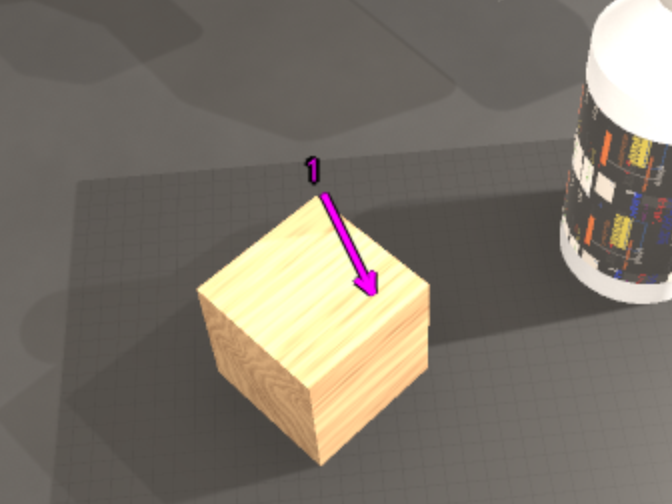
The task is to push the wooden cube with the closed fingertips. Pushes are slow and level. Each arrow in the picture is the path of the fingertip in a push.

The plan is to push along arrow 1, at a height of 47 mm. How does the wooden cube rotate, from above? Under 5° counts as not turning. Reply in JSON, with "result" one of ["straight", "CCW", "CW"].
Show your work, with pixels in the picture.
The push goes from [324, 196] to [371, 291].
In the picture, it goes mostly down.
The center of mass is at [318, 330]. Projected to the push's height, it's at [315, 307].
The push's line passes right of the center of mass.
Pushing down, right of the center of mass, turns it clockwise.
Answer: {"result": "CW"}
